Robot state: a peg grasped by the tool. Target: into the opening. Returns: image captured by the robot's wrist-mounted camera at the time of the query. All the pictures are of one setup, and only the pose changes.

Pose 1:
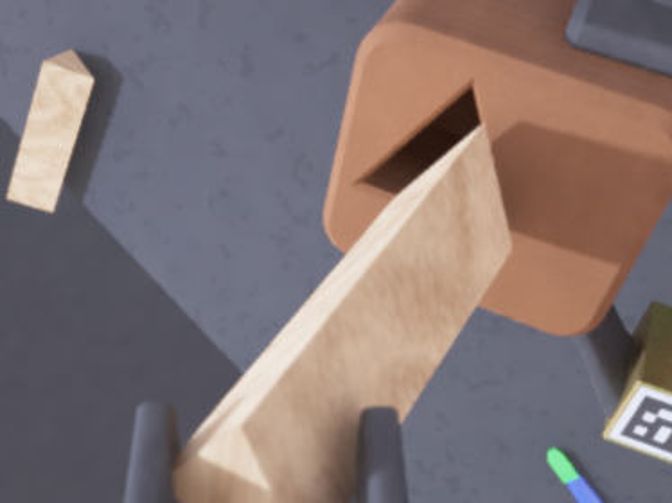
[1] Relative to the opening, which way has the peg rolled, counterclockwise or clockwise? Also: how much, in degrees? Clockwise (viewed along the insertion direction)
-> 1.2° counterclockwise
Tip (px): [462, 192]

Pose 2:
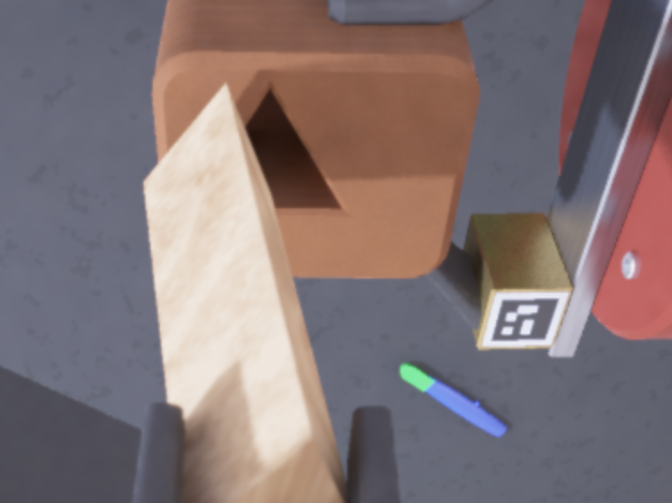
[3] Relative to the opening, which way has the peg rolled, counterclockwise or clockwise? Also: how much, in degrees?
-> 10.9° clockwise
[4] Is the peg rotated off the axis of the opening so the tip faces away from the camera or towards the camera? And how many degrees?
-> 1.2° away
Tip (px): [213, 154]

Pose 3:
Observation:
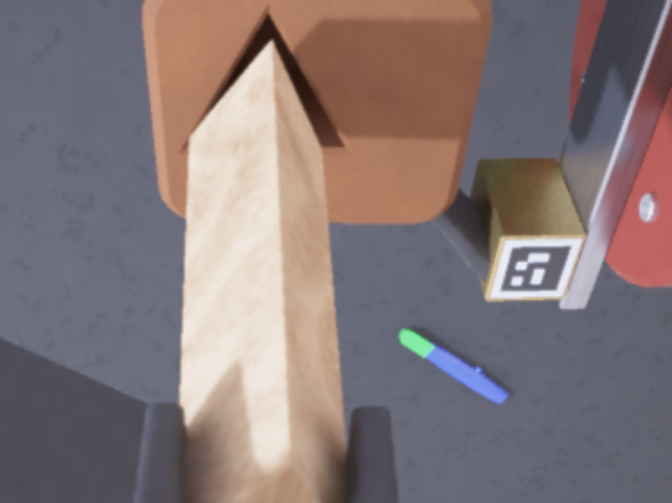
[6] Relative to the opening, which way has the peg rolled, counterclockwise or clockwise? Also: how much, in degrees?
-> 6.9° clockwise
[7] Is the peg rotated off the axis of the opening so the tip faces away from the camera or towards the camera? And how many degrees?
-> 5.7° towards
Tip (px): [261, 111]

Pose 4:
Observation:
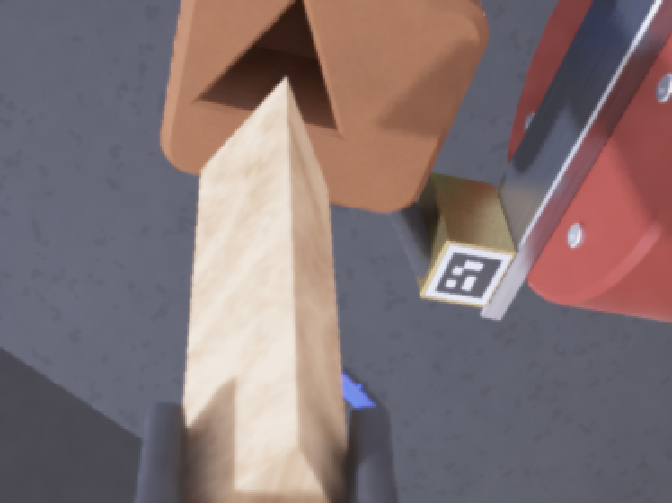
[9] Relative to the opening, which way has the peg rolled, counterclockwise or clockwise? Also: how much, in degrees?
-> 3.4° counterclockwise
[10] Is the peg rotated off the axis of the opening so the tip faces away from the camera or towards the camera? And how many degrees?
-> 0.3° towards
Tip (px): [271, 147]

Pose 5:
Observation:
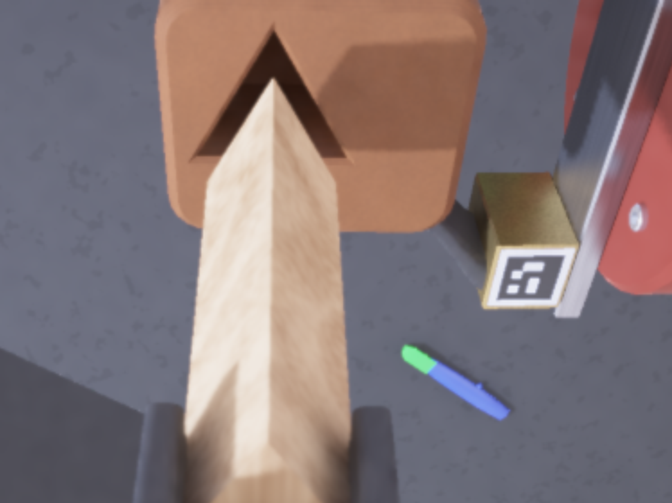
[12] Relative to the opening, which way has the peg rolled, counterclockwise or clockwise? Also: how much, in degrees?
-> 0.0°
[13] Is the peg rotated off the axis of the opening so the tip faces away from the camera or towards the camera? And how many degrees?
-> 0.0°
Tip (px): [272, 149]

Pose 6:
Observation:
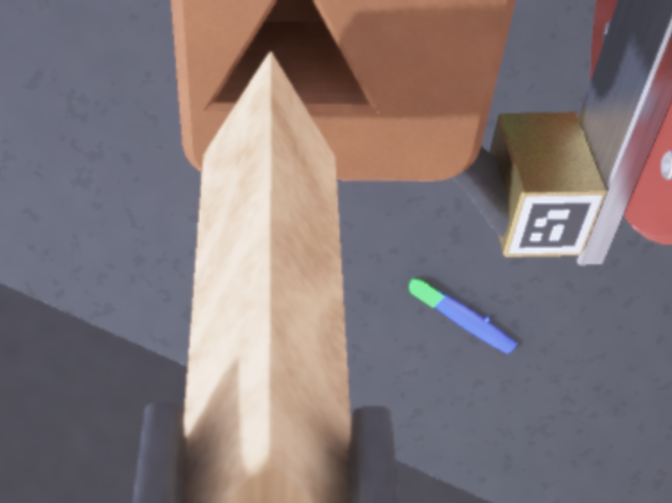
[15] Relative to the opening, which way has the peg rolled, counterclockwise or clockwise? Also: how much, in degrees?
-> 0.0°
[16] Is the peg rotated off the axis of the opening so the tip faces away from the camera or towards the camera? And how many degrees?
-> 0.0°
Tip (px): [269, 123]

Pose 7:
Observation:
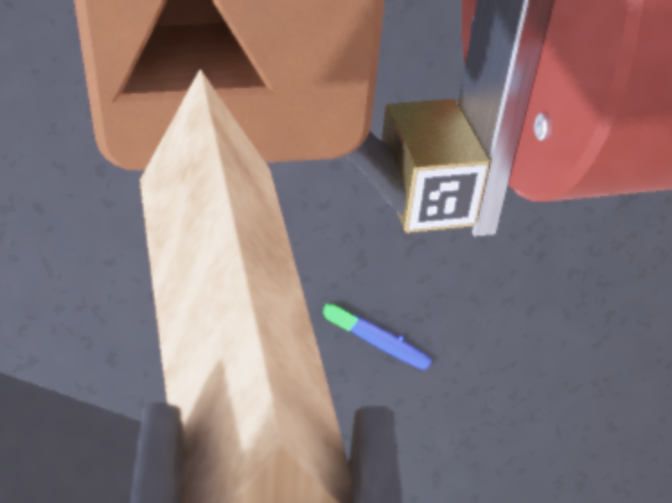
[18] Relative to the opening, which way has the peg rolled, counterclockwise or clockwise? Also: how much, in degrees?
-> 0.0°
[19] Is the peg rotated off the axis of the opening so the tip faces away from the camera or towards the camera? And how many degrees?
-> 1.7° towards
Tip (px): [203, 141]

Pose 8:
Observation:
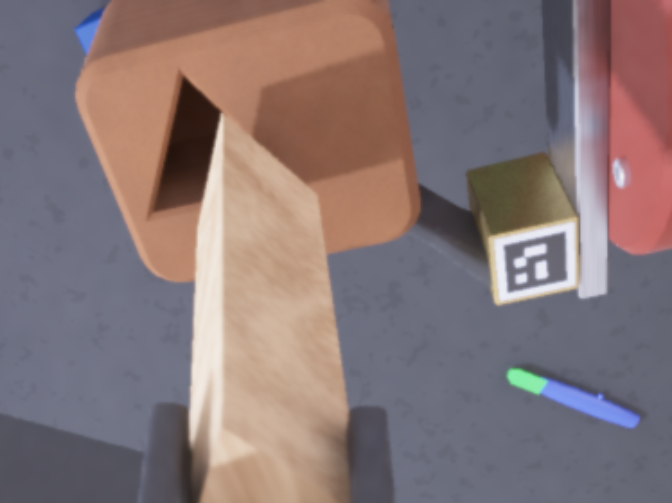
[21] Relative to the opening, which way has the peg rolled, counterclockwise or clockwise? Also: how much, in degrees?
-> 2.2° counterclockwise
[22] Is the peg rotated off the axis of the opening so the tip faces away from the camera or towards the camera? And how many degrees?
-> 1.7° away
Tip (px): [246, 180]
